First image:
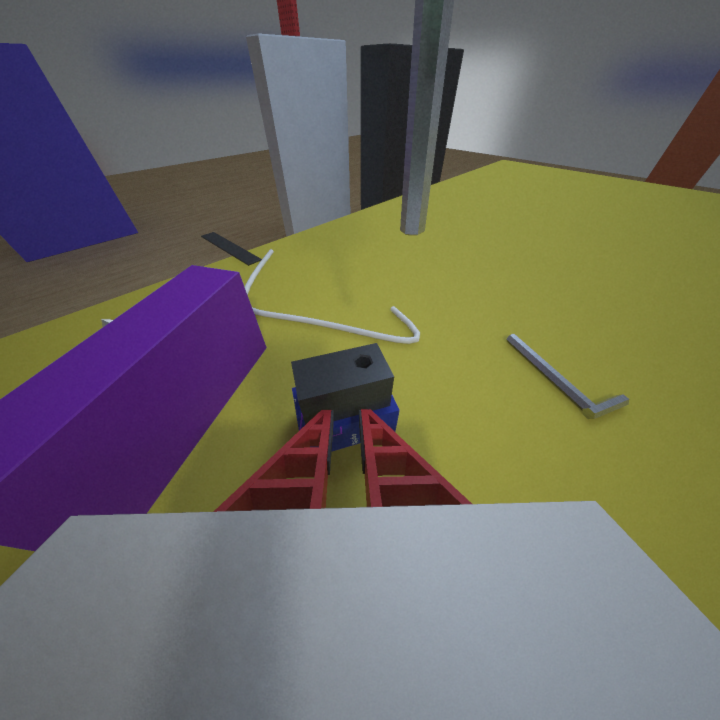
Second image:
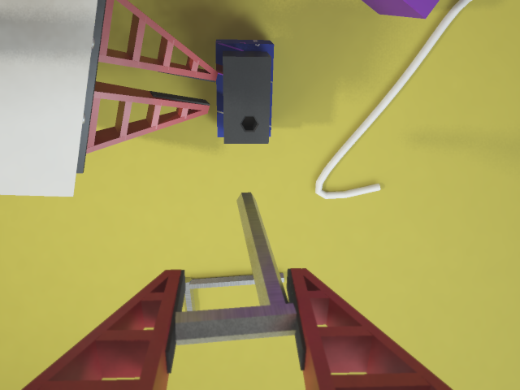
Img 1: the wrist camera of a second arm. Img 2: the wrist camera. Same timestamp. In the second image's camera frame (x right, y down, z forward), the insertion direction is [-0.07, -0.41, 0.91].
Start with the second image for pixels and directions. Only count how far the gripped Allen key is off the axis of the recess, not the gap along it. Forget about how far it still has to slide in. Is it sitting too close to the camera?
No
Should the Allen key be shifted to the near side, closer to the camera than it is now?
Yes
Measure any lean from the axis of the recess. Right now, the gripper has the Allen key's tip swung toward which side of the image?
Left
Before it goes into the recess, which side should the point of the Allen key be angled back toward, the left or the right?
It should be angled back toward the right.
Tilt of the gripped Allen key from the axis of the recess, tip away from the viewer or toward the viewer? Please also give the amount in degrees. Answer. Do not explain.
0 degrees
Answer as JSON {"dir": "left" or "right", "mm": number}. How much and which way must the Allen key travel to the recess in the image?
{"dir": "right", "mm": 7.2}
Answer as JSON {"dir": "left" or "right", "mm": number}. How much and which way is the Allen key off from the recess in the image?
{"dir": "left", "mm": 7.2}
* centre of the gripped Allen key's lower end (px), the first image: (412, 232)
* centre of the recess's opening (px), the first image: (363, 361)
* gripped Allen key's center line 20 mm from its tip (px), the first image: (419, 157)
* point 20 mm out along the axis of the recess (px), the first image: (363, 331)
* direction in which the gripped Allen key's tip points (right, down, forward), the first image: [0.03, 0.72, 0.69]
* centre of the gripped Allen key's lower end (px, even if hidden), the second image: (245, 199)
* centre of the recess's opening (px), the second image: (249, 124)
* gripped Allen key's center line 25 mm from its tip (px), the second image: (253, 228)
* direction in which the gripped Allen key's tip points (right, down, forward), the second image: [-0.14, -0.40, 0.91]
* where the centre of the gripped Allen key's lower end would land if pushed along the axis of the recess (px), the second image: (240, 150)
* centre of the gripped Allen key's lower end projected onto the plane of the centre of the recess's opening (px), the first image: (394, 361)
